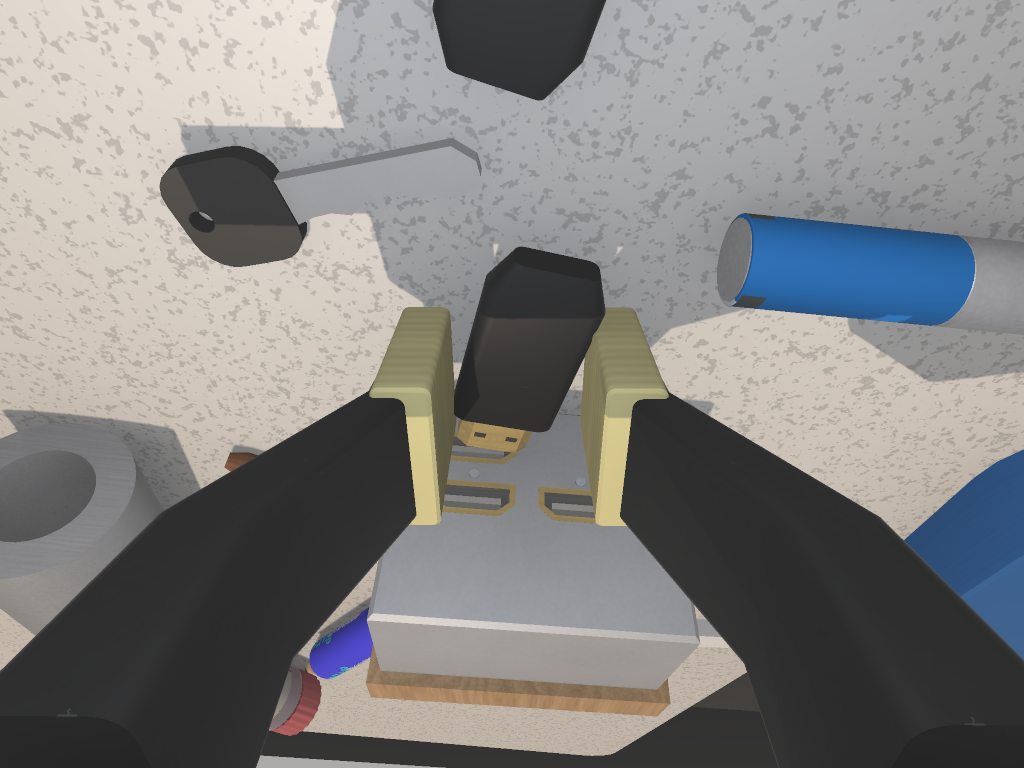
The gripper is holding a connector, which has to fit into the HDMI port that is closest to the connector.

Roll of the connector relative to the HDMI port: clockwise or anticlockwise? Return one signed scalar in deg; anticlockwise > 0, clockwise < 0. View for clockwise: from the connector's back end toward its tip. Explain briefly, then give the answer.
Across its tip, its midline runs from (456, 435) to (524, 446)
Matched to the HDMI port, that would run from (456, 434) to (524, 447)
So it's rolled about 2° anticlockwise
So: 2
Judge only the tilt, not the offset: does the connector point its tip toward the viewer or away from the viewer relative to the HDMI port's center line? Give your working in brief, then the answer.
Tip at (491, 441)
30 mm back along its center line: (531, 334)
If it were straight, that would be at (501, 334)
The difference has a component of 4.2 px away from the viewer
At about 4.26 px/mm, that's 4.2 / 4.26 = 1.0 mm
Its back end leans asin(1.0 / 30) = 2° that way, so its tip points toward the viewer
So: Toward
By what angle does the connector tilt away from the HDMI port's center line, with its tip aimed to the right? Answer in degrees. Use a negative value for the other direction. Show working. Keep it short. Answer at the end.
Tip at (491, 441)
30 mm back along its center line: (531, 334)
If it were straight, that would be at (501, 334)
The difference has a component of 30.0 px to the right
At about 6.07 px/mm, that's 30.0 / 6.07 = 4.9 mm
Its back end leans asin(4.9 / 30) = 9° that way, so its tip points to the left
So: -9
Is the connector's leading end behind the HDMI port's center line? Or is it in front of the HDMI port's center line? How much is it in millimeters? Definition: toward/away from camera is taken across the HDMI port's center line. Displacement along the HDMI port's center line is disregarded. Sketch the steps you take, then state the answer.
Tip at (491, 441), HDMI port at (477, 447)
Gap along the axis ≈ 3.1 mm
Pushed straight in, it lands at (490, 449)
Its miss has a component of 1.0 px toward the viewer
Scale that way ≈ 4.04 px/mm
Offset = 1.0 / 4.04 = 0.2 mm
So: In front, 0.2 mm
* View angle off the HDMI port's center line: 35 degrees
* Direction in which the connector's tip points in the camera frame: [-0.24, 0.65, 0.72]
